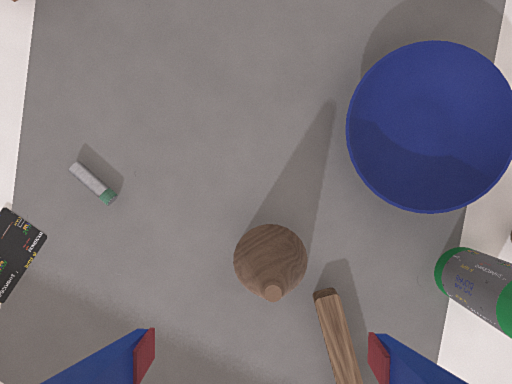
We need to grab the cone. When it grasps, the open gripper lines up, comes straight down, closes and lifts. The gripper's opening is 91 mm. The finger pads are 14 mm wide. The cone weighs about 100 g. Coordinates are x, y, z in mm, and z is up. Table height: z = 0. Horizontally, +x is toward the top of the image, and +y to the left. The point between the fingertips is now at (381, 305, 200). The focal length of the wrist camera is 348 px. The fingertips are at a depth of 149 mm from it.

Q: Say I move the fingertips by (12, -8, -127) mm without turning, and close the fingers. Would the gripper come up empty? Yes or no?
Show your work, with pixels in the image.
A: Open fingertips: (213, 250) and (329, 252)
Their height above the table: 74 mm
Way in: clear.
Between the pads: nothing. They close 6 mm to the side of it.
Answer: Yes
